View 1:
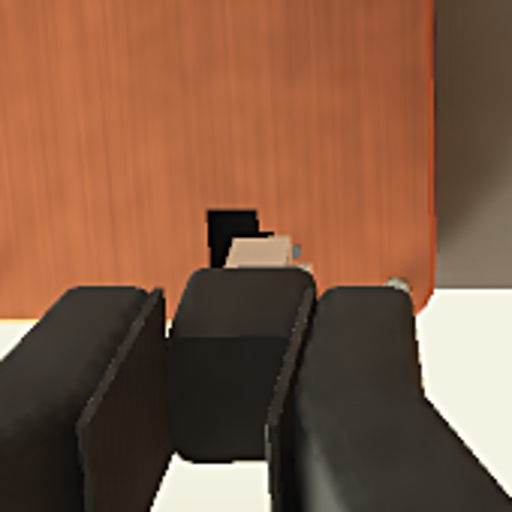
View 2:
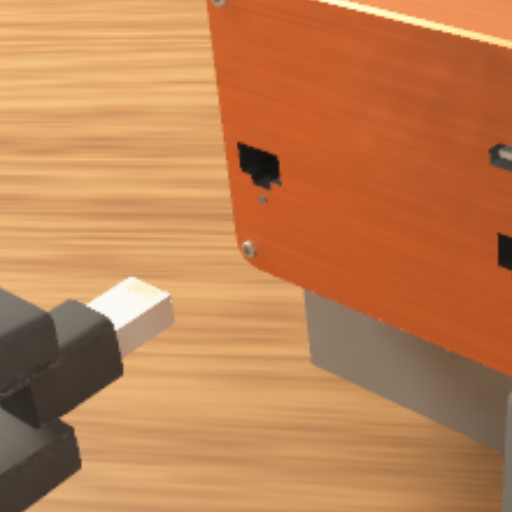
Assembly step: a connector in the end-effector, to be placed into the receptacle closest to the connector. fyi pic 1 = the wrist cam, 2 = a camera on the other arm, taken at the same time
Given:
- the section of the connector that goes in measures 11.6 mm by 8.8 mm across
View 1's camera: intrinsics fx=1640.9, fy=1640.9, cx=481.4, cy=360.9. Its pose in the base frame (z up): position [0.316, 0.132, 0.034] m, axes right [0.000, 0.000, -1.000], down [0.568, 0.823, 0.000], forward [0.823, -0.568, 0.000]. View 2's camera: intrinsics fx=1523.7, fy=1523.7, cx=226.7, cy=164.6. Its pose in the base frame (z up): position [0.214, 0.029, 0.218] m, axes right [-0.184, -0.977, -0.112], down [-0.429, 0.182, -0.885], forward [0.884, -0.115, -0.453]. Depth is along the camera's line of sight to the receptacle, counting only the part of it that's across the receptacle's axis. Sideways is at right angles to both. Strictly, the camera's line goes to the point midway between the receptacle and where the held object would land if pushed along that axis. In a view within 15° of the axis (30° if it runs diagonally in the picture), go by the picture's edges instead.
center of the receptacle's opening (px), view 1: [234, 251]
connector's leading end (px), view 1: [265, 283]
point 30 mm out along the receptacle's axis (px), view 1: [201, 323]
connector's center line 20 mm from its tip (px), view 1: [250, 343]
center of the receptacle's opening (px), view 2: [259, 163]
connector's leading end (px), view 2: [154, 298]
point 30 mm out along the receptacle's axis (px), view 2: [155, 221]
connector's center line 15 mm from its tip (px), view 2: [96, 336]
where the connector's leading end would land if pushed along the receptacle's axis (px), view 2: [293, 215]
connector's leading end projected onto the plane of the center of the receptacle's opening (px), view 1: [300, 191]
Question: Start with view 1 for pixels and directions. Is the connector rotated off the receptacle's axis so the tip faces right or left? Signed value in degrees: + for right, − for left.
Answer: -2
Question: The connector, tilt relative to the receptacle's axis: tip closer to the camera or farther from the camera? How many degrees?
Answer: 1° farther
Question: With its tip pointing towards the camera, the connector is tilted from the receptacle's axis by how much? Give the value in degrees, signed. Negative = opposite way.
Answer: -1
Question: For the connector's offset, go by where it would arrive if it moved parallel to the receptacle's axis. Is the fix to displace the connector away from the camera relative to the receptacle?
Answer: Yes
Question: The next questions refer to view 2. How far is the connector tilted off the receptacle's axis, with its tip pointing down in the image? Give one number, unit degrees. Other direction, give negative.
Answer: -2
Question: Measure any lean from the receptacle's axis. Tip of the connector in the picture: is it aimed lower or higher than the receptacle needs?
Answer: higher
